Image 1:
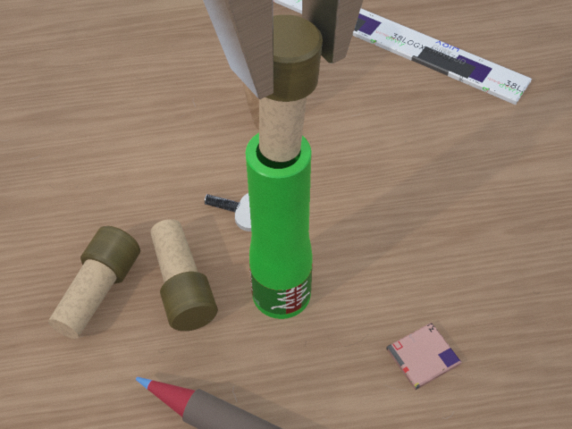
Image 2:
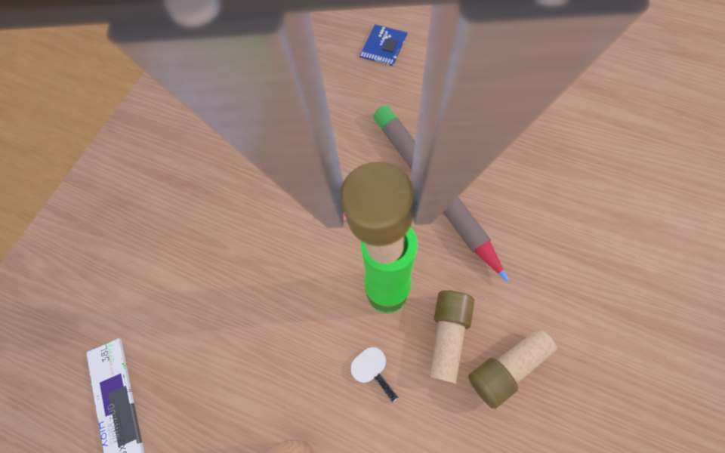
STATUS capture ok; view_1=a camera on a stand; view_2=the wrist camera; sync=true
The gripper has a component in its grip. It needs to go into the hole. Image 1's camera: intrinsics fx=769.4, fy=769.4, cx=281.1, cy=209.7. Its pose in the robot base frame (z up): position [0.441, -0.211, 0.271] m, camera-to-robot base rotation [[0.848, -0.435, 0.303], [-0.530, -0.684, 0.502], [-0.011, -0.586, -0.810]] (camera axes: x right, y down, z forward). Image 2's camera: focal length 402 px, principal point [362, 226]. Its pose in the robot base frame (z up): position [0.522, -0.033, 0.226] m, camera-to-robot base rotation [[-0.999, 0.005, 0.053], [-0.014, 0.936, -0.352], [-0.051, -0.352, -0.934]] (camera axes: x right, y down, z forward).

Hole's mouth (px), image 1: [278, 151]
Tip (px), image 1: [279, 145]
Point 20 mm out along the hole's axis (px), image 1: [277, 106]
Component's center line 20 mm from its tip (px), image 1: [282, 99]
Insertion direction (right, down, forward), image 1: [0.01, 0.59, 0.81]
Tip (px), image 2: [385, 246]
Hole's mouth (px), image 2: [389, 243]
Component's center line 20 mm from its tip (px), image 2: [381, 226]
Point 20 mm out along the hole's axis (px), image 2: [389, 223]
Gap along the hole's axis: 1 mm
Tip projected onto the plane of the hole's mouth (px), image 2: [385, 246]
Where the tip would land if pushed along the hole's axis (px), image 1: [280, 146]
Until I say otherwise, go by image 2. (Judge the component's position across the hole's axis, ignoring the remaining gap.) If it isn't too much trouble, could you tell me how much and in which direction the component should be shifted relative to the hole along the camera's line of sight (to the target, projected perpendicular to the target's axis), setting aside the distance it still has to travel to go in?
1 mm away from the camera
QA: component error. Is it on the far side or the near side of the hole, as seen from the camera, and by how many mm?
Near side, 1 mm
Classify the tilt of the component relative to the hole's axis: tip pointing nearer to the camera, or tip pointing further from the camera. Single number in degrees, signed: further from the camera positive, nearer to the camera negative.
-1
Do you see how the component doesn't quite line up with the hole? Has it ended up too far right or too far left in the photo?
It's ended up too far left.
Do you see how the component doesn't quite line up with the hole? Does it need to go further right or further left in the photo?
It needs to go further right.
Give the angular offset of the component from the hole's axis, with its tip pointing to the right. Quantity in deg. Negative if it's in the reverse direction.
+3
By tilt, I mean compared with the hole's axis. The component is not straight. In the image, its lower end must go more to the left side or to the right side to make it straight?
left
